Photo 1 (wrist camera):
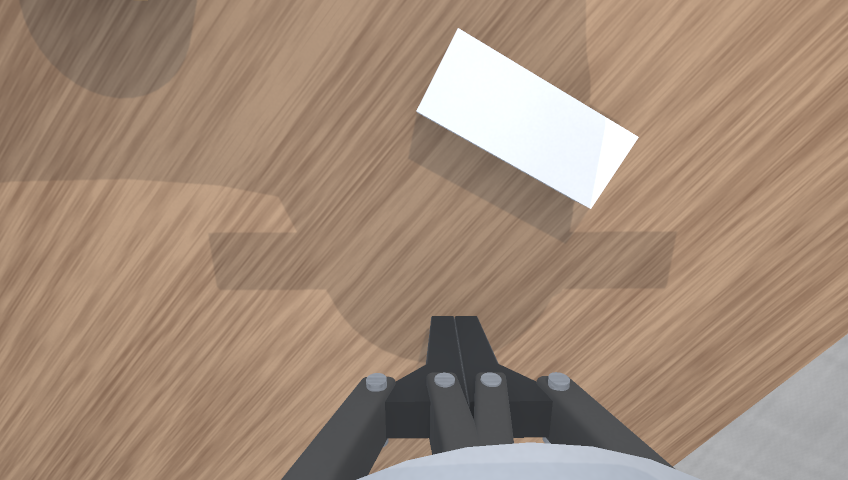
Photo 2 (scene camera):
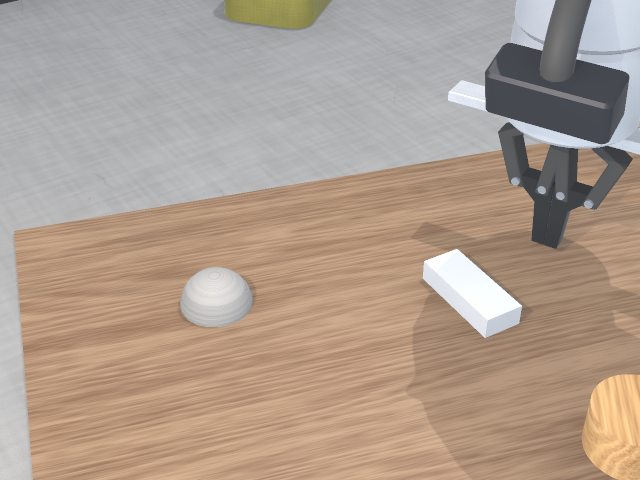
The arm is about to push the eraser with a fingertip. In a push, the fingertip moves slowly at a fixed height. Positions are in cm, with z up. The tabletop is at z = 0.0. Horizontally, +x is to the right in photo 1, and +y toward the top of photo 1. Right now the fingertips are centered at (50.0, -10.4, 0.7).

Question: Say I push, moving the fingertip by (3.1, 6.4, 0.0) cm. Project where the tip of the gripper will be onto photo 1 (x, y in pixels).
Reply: (573, 114)

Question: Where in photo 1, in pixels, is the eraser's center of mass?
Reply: (523, 124)

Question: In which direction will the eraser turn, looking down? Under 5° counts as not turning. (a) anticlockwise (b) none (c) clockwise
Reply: a

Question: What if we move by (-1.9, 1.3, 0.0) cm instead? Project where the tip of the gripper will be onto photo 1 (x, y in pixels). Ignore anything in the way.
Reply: (393, 292)
